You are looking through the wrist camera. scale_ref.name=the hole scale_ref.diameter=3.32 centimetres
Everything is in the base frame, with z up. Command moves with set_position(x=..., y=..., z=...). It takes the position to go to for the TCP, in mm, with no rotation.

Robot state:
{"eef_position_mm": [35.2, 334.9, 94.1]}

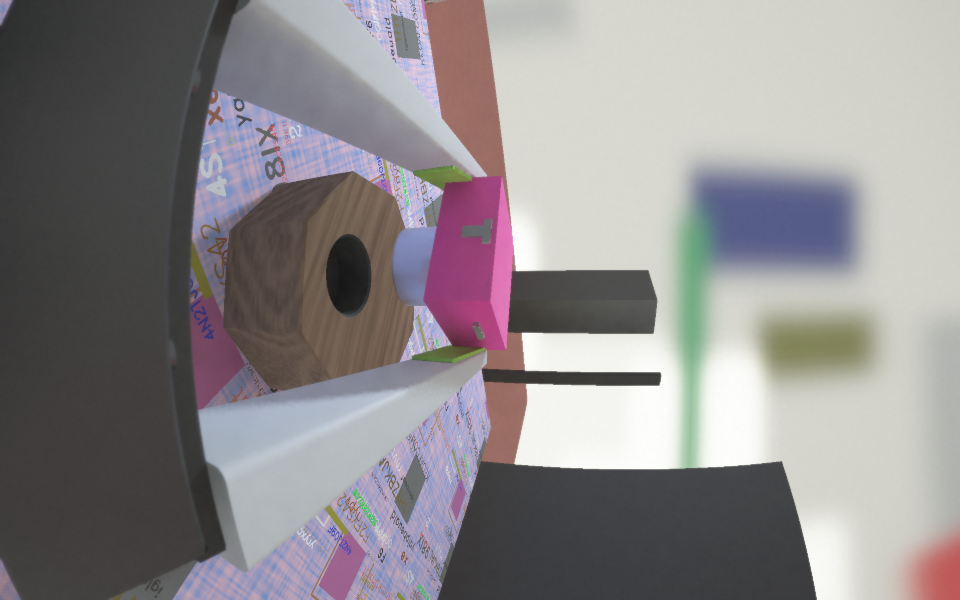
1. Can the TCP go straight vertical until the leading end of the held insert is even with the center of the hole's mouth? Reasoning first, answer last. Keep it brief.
Now at [35.2, 334.9, 94.1]
Move by [0.0, 0.0, -26.5]
x: 35.2 + 0.0 = 35.2
y: 334.9 + 0.0 = 334.9
z: 94.1 - 26.5 = 67.6
Answer: set_position(x=35.2, y=334.9, z=67.6)
